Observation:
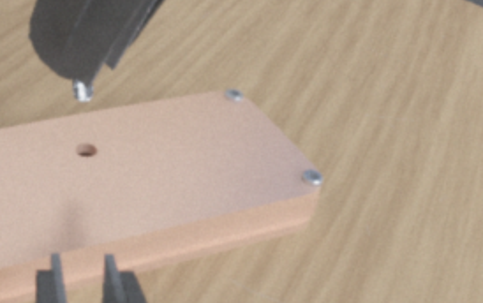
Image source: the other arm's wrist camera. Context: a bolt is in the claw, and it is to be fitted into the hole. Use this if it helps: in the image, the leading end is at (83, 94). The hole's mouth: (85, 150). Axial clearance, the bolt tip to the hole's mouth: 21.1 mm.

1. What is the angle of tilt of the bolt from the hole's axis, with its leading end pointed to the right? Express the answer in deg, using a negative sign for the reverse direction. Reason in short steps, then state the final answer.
Leading end at (83, 94)
10 mm back along its center line: (81, 70)
If it were straight, that would be at (85, 64)
The difference has a component of 3.0 px to the left
At about 3.6 px/mm, that's 3.0 / 3.6 = 0.8 mm
Its upper end leans asin(0.8 / 10) = 5° that way, so its leading end points to the right
So: 5
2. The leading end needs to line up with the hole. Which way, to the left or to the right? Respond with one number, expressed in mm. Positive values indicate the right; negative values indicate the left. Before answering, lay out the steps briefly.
Leading end at (83, 94), hole at (85, 150)
Gap along the axis ≈ 21.1 mm
Pushed straight in, it lands at (78, 152)
Its miss has a component of 7.4 px to the left
Scale that way ≈ 3.29 px/mm
Offset = 7.4 / 3.29 = 2.2 mm
So: 2.2
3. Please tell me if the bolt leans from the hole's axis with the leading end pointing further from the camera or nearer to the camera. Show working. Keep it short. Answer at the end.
If it were straight, the bolt would be seen about 58° from end-on
It's seen about 41° from end-on
Its upper end leans 58 - 41 = 17° nearer to the camera, so its leading end points further from the camera
So: Further
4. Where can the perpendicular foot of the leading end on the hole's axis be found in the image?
(91, 92)
